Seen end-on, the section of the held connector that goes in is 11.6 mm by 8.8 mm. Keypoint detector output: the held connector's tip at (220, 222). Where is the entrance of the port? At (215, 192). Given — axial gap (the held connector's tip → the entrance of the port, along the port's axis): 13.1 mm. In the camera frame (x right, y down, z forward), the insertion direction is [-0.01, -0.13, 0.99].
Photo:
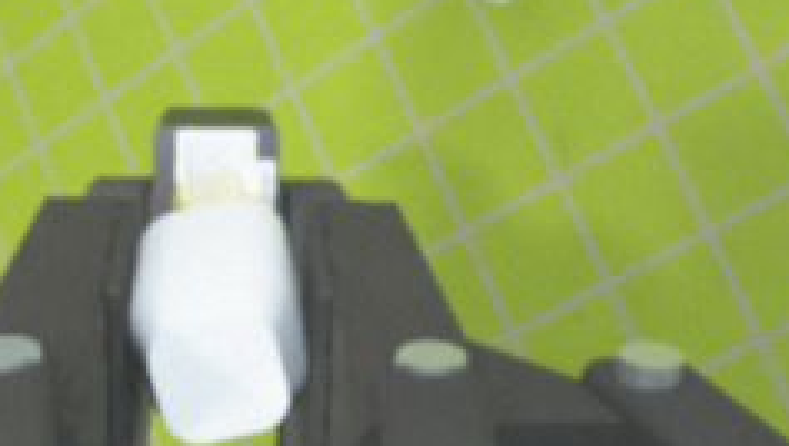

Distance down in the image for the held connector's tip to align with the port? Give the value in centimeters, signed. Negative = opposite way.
-0.16
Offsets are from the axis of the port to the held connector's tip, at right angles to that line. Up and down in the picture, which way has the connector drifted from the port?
Down
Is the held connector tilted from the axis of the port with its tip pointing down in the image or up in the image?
up
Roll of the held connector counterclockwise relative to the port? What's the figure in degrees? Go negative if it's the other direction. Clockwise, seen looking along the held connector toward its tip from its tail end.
+14
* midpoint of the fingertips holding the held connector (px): (219, 305)
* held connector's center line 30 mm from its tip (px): (219, 336)
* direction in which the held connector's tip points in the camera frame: [0.00, -0.32, 0.95]
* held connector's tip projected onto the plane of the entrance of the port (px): (220, 206)
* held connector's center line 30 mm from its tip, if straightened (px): (220, 271)
